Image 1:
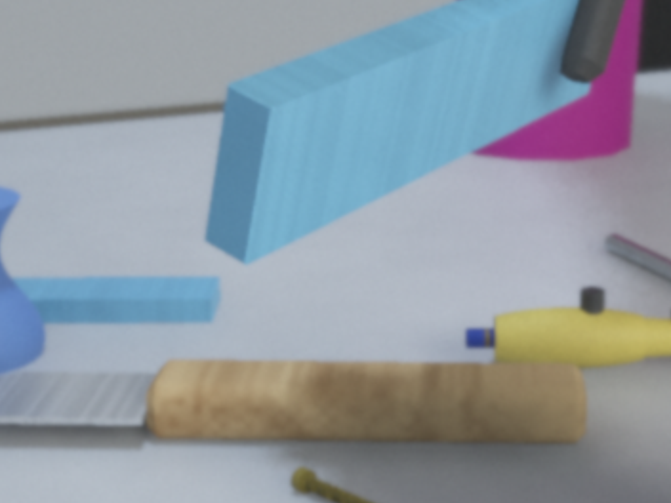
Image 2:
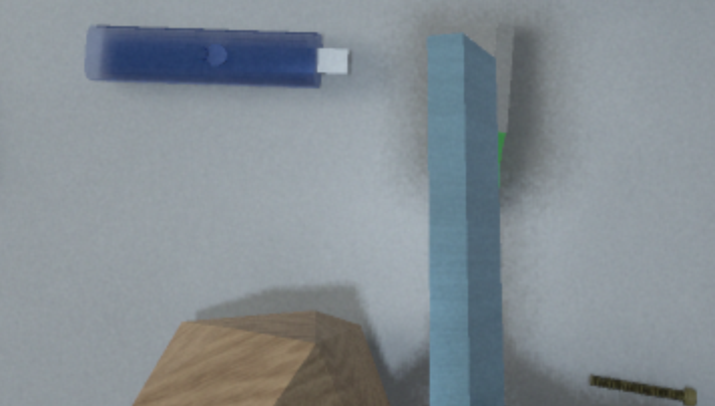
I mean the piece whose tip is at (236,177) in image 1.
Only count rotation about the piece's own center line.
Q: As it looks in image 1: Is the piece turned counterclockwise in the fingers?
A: No
